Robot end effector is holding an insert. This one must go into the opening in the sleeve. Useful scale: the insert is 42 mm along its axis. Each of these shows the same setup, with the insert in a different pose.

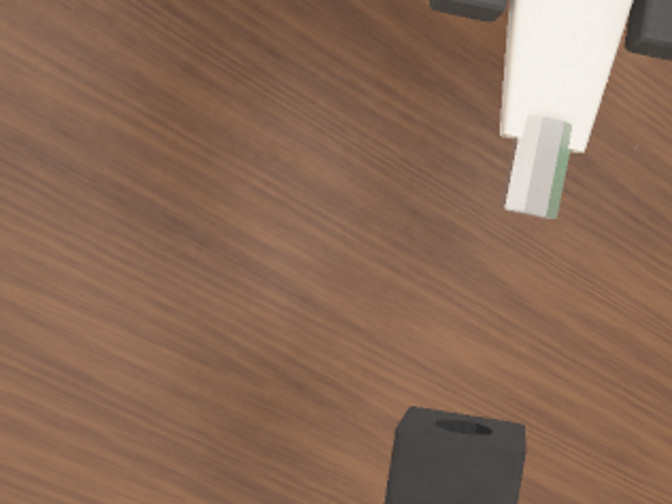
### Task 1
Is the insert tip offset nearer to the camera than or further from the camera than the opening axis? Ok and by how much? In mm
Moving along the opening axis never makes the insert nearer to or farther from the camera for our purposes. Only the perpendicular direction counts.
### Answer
Nearer, 1.5 mm

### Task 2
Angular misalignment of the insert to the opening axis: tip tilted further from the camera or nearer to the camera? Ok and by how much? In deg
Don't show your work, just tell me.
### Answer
0 degrees
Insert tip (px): (527, 214)
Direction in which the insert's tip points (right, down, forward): [-0.19, 0.98, 0.07]

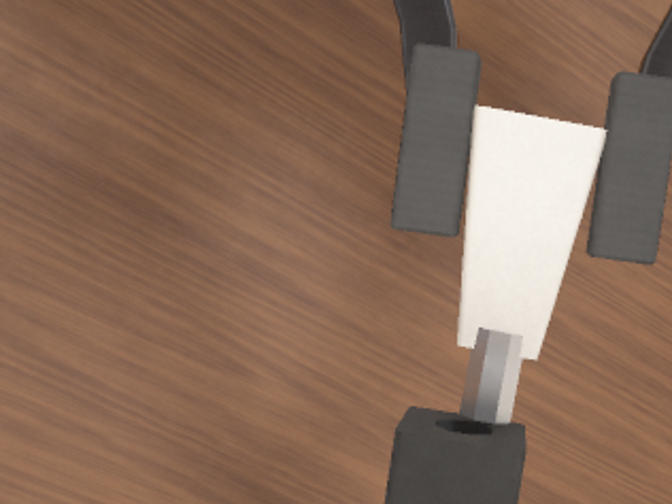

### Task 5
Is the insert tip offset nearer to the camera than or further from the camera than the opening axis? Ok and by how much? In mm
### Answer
Further, 2.7 mm

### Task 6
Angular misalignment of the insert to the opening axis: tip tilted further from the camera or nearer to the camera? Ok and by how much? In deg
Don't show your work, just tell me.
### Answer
Nearer, 1 degree
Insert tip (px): (484, 417)
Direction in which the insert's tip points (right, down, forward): [-0.18, 0.98, 0.04]

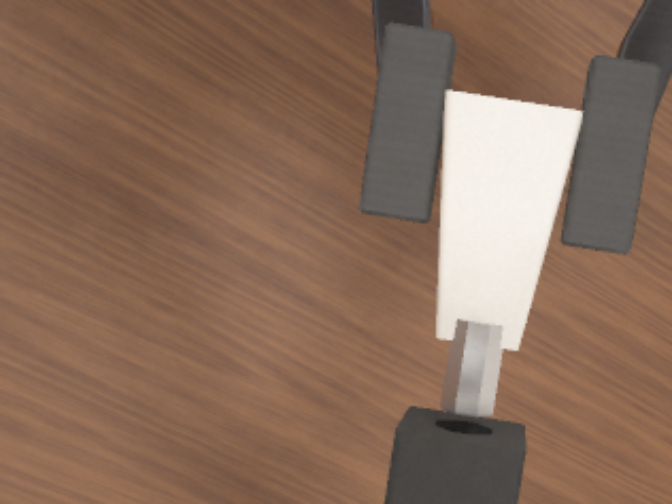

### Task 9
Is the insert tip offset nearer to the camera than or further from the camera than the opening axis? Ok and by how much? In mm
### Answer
0.0 mm

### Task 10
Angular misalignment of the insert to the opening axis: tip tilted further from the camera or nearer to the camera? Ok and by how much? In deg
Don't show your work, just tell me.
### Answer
0 degrees
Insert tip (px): (466, 410)
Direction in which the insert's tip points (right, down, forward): [-0.15, 0.99, 0.06]

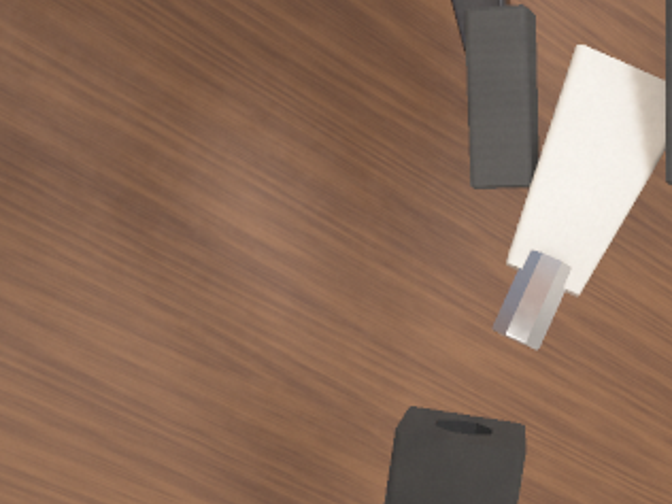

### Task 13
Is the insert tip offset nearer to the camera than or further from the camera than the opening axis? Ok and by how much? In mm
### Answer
Further, 4.0 mm

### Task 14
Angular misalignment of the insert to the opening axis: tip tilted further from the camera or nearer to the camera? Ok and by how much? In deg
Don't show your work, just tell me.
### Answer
Nearer, 8 degrees
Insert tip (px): (514, 340)
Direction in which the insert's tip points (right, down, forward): [-0.41, 0.91, -0.08]
